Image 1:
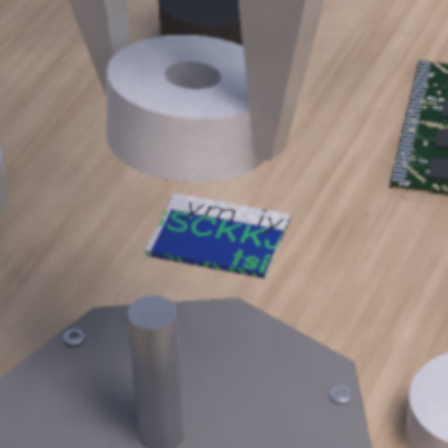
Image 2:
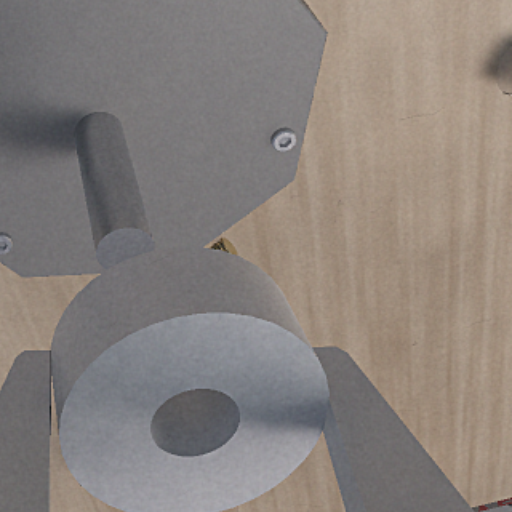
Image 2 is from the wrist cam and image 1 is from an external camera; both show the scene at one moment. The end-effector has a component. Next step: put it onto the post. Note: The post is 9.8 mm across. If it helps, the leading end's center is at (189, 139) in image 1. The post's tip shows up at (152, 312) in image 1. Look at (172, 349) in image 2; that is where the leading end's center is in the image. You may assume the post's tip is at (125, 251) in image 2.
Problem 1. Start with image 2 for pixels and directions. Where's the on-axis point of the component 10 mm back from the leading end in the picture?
(189, 403)
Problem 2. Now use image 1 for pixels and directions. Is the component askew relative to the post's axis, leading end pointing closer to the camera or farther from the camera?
Closer
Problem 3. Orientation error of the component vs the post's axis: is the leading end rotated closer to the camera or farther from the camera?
Closer
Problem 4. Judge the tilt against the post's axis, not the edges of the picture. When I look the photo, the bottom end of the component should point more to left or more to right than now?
right
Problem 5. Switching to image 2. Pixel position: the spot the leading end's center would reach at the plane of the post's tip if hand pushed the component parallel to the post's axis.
(130, 187)
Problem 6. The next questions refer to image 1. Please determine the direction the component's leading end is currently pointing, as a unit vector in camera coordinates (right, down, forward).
[-0.09, 0.76, 0.65]
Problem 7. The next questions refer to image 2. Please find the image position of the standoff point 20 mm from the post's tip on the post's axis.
(145, 338)
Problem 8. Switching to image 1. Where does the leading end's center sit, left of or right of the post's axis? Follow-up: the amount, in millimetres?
Right, 9 mm
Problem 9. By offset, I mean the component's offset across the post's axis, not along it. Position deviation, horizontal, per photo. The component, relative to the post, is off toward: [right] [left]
Right
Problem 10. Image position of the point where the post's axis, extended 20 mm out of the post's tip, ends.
(146, 234)
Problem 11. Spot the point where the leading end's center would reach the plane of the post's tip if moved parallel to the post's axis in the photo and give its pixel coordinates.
(195, 278)
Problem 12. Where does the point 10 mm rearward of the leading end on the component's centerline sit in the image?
(192, 91)
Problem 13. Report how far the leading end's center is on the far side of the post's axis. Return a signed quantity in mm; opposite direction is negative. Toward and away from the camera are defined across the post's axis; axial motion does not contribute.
9
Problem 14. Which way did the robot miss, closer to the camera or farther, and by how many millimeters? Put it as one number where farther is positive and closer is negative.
+9 mm
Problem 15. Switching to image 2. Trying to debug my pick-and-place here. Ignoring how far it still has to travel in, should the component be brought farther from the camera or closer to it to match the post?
Farther
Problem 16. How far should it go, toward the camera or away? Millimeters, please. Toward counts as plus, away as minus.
-13 mm
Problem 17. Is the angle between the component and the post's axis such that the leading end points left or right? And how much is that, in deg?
Left, 2 deg
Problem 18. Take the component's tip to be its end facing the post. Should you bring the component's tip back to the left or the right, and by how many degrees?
The right, 2°
